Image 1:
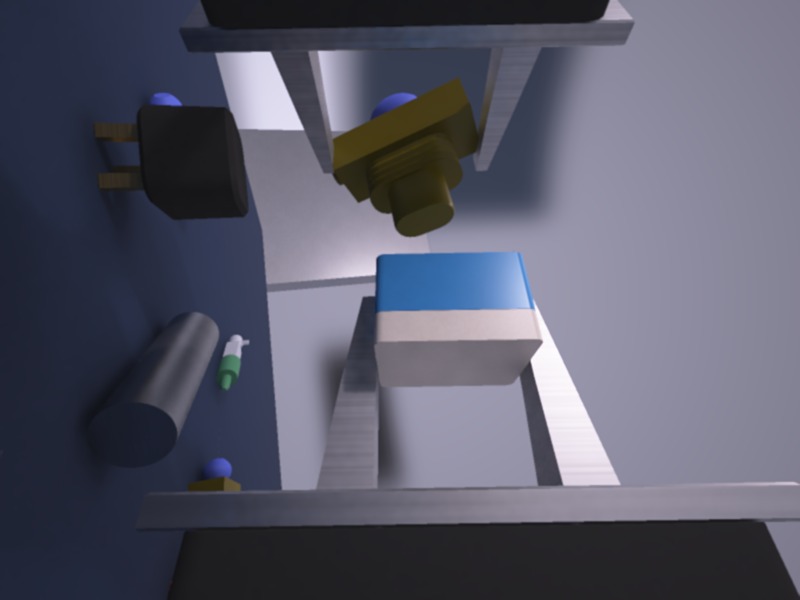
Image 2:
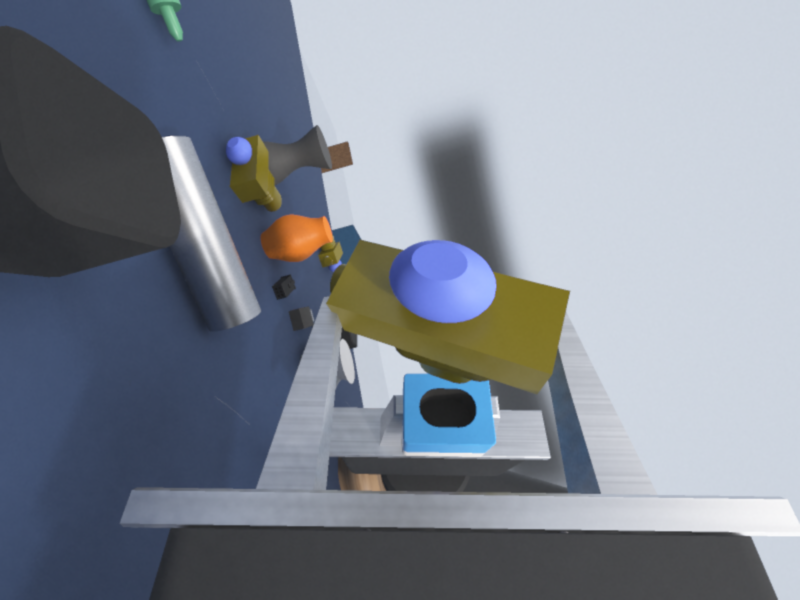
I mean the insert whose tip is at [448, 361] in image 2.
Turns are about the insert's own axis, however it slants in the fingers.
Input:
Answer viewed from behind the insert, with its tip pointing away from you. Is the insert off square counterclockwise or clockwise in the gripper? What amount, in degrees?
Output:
Clockwise, 21°
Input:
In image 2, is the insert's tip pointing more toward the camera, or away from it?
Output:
Away
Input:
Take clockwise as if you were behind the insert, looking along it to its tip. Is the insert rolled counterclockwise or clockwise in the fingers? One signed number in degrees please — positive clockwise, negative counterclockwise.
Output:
21
